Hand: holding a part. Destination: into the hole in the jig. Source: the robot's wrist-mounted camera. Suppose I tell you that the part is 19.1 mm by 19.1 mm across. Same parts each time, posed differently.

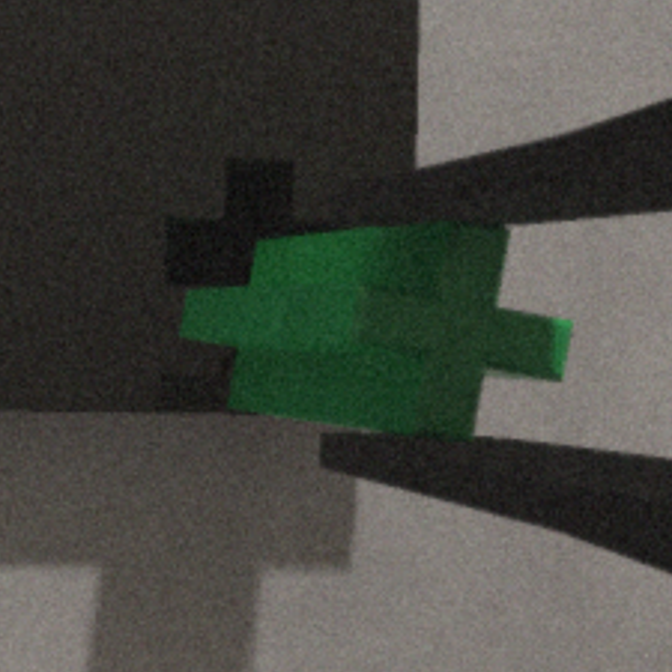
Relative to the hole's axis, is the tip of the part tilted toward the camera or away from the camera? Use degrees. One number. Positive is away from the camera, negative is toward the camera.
0

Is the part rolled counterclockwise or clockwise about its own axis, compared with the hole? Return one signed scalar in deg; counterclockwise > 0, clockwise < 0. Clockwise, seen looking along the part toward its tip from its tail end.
-9

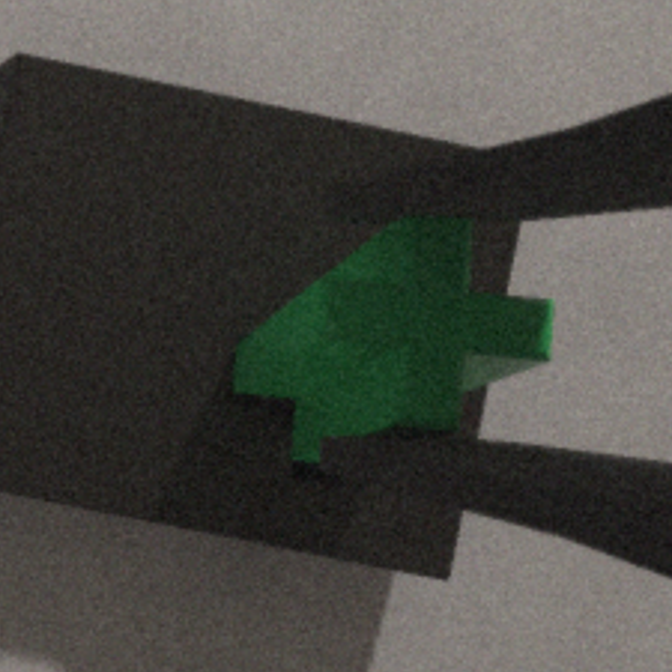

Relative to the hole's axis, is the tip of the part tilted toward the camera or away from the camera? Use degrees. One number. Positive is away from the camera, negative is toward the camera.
12

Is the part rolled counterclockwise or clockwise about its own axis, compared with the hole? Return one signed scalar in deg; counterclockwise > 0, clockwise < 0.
5

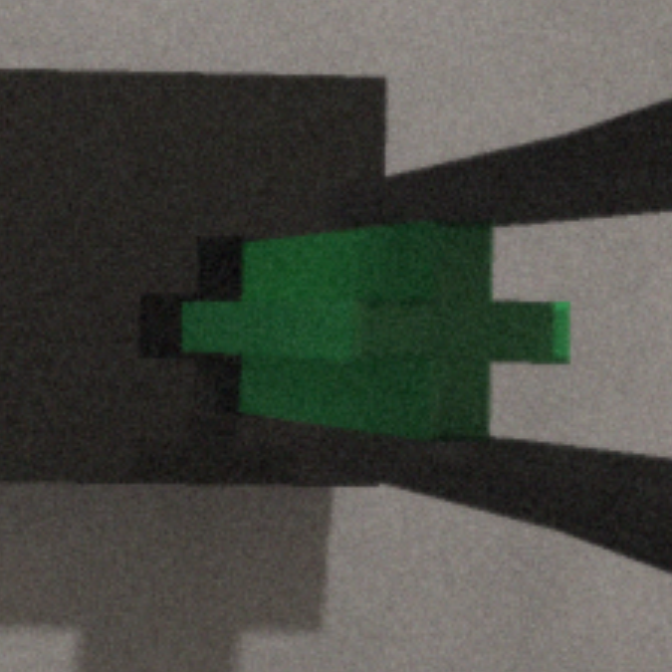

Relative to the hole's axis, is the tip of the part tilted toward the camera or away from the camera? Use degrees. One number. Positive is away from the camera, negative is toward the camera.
0

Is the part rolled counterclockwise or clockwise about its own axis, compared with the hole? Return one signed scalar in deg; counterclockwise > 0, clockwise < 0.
0

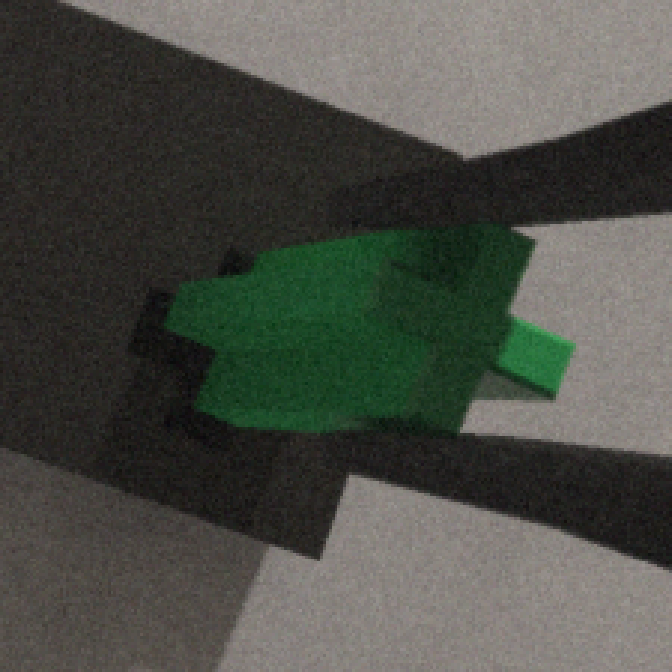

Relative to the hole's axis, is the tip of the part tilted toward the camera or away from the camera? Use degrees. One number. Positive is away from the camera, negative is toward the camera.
-1

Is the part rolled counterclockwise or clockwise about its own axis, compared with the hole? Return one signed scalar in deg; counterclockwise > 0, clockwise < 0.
-4

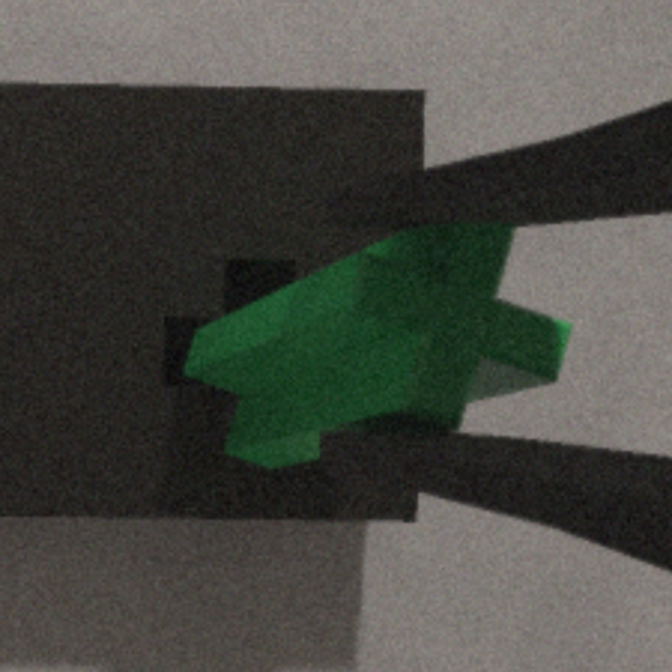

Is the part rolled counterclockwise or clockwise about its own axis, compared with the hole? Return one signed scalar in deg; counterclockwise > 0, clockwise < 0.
-19

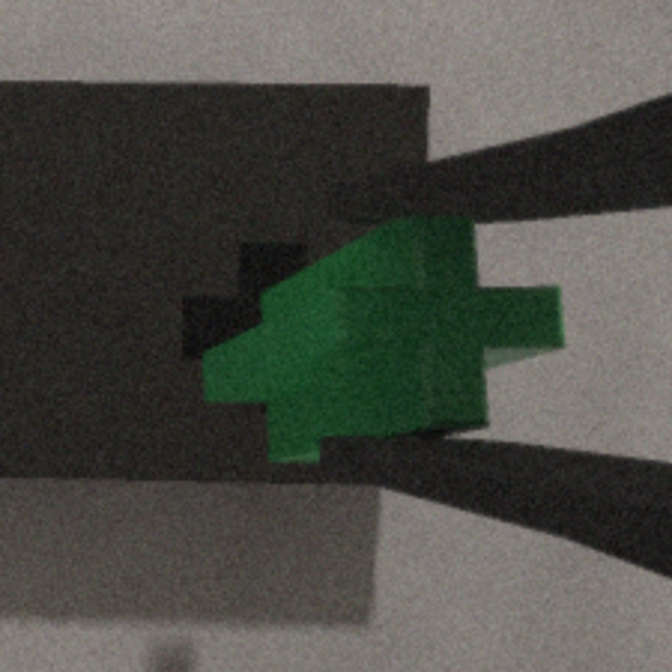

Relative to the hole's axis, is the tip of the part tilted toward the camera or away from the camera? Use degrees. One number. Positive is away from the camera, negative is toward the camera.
1

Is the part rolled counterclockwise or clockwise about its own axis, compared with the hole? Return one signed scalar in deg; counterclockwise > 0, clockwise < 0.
1

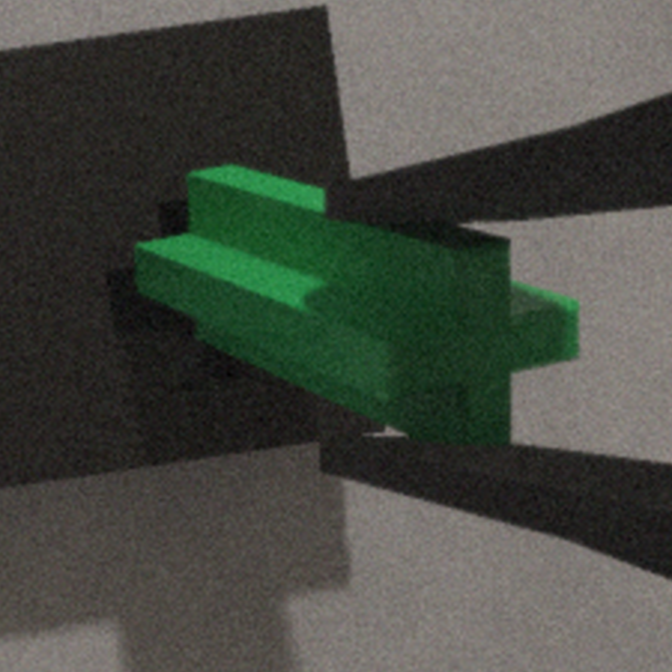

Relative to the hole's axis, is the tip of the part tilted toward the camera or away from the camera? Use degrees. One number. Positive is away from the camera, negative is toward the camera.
-11

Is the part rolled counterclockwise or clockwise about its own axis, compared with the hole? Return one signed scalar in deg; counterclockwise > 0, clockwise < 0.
2

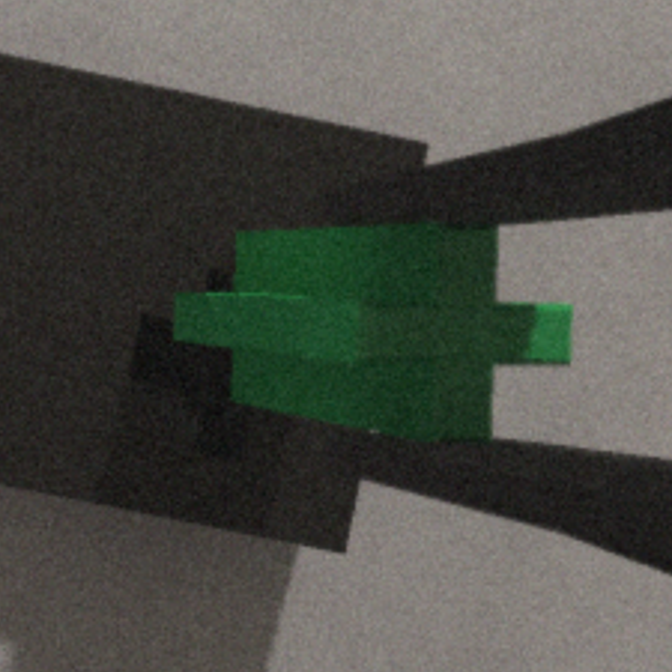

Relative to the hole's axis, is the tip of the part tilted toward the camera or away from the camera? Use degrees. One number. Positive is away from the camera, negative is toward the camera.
-2

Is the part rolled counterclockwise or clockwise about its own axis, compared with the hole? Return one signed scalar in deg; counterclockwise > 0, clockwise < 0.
11
